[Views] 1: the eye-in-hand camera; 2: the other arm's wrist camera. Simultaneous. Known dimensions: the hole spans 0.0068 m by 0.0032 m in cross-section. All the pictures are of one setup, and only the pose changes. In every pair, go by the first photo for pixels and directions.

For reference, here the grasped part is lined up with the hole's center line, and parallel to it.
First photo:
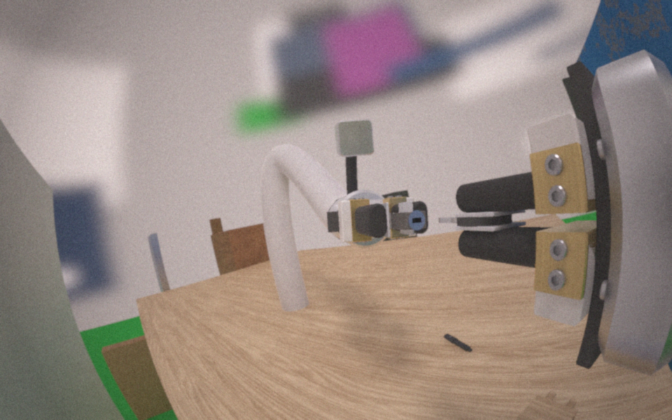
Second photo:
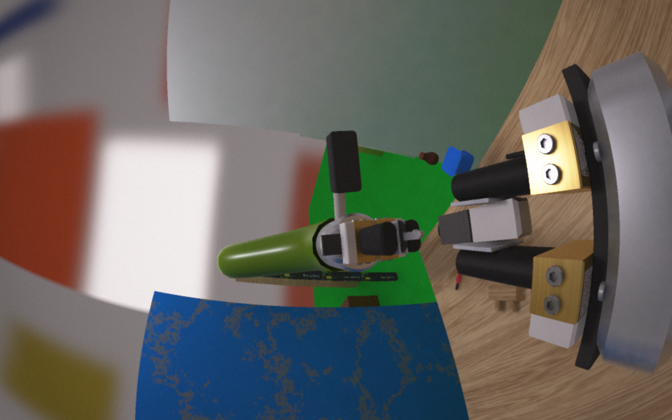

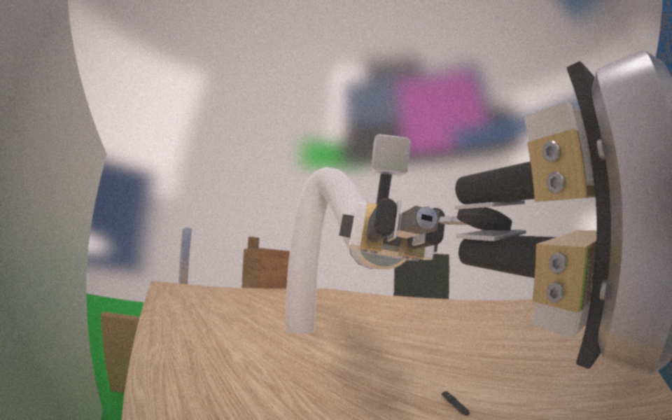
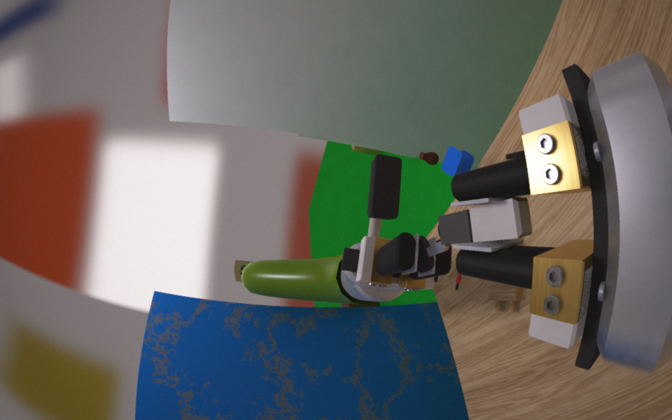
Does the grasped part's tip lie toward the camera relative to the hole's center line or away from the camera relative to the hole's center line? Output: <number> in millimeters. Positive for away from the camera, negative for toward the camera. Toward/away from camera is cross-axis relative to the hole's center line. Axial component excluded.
6
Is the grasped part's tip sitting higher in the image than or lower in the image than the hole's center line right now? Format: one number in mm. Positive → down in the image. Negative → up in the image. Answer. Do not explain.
4
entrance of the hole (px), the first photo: [426, 217]
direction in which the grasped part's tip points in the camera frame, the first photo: [-0.24, 0.04, 0.97]

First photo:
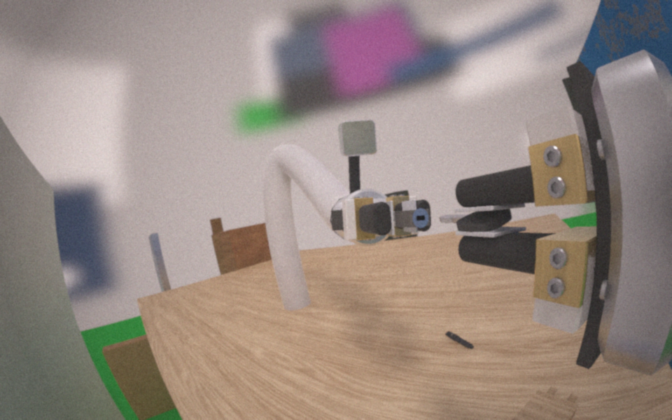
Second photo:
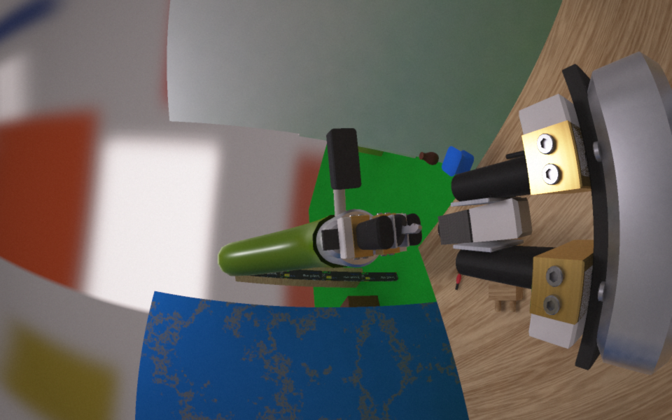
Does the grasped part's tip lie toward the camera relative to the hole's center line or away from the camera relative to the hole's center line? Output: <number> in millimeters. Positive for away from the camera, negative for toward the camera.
-4
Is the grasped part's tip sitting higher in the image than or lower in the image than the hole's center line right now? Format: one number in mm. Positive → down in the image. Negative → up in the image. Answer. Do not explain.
1
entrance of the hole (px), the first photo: [420, 218]
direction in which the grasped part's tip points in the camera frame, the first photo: [-0.21, 0.02, 0.98]

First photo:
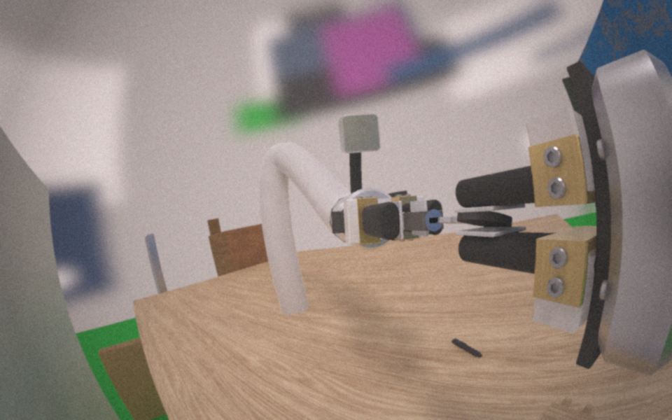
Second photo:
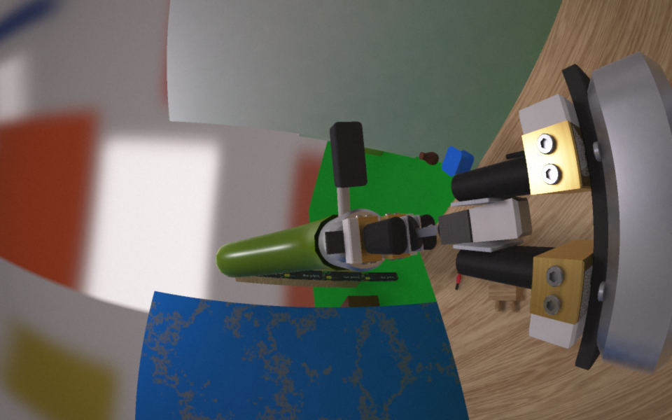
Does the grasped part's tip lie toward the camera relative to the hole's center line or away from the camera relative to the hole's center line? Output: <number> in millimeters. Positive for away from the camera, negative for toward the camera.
-1
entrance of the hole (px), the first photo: [434, 220]
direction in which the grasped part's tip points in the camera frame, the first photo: [-0.26, 0.04, 0.97]

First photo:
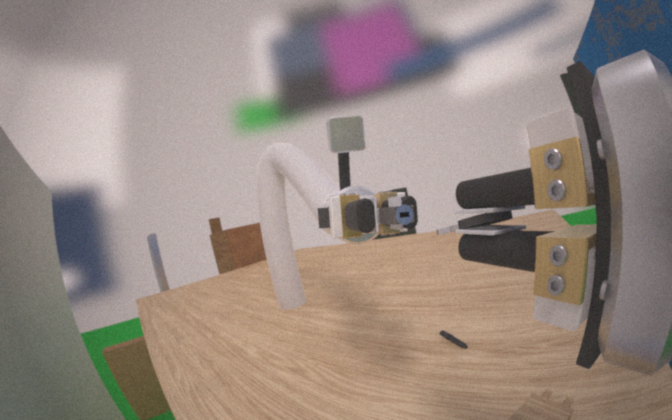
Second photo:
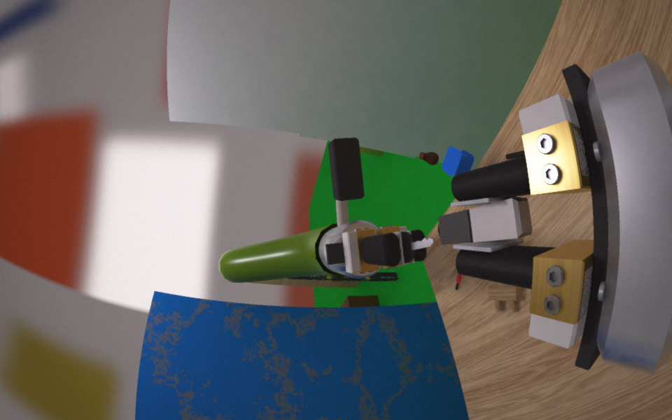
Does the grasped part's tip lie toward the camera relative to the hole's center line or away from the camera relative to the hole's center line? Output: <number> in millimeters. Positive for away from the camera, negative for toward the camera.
6
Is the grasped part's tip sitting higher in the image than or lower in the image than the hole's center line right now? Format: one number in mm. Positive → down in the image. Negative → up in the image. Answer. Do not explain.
10
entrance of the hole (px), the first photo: [404, 214]
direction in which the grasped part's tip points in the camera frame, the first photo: [-0.32, 0.23, 0.92]

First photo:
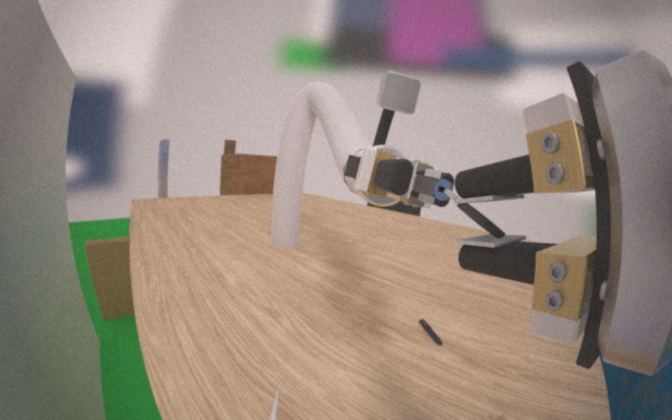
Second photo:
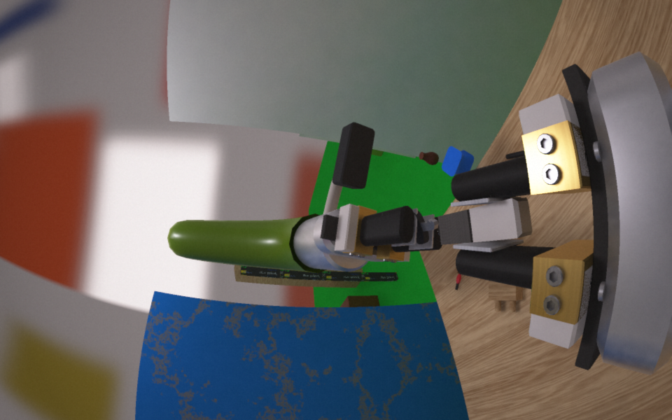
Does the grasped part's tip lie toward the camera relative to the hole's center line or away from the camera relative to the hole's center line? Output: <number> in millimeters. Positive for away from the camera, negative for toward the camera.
-4
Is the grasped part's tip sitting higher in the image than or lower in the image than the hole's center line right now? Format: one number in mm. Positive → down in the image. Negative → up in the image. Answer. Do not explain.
0
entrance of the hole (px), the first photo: [442, 189]
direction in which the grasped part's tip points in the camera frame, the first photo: [-0.12, -0.44, 0.89]
